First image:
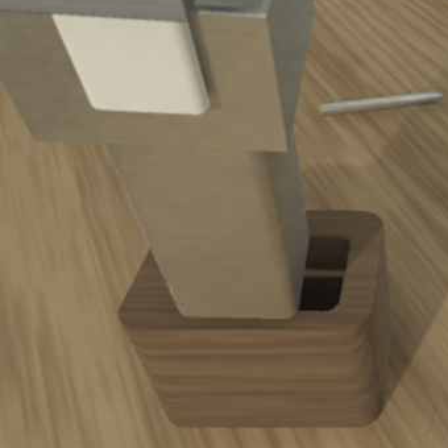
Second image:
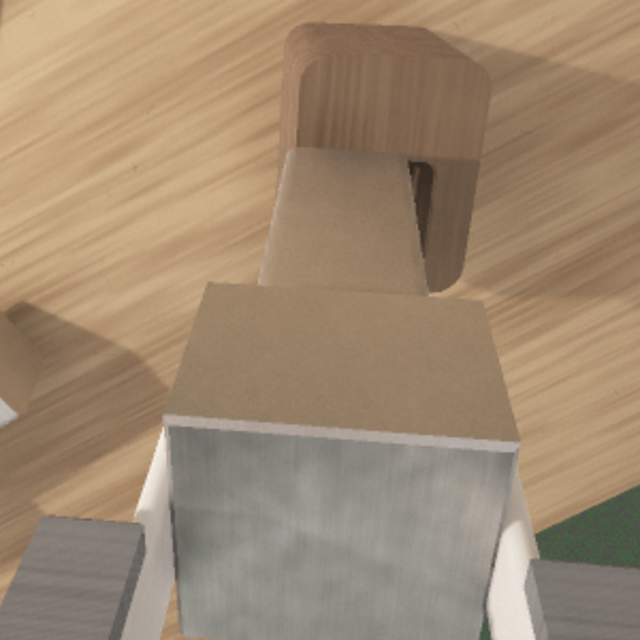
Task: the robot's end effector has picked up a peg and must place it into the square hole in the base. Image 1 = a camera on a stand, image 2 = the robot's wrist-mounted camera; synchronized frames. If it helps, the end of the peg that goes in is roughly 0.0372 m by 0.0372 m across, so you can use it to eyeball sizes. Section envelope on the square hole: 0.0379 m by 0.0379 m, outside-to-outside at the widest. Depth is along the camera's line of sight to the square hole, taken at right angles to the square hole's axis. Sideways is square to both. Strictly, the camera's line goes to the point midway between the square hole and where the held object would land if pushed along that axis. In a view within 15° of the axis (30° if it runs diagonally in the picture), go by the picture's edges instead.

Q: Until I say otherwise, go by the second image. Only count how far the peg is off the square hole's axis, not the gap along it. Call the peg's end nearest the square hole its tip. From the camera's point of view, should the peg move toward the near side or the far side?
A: Toward the far side.

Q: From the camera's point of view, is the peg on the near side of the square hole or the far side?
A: The near side.

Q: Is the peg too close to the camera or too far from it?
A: Too close

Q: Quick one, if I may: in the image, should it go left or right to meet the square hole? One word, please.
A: right

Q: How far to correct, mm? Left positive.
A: -7.6 mm

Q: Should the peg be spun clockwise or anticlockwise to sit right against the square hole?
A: clockwise

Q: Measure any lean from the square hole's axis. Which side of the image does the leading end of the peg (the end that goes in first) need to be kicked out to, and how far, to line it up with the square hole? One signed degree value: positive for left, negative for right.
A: 11°

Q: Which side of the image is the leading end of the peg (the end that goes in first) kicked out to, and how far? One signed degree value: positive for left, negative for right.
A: -11°
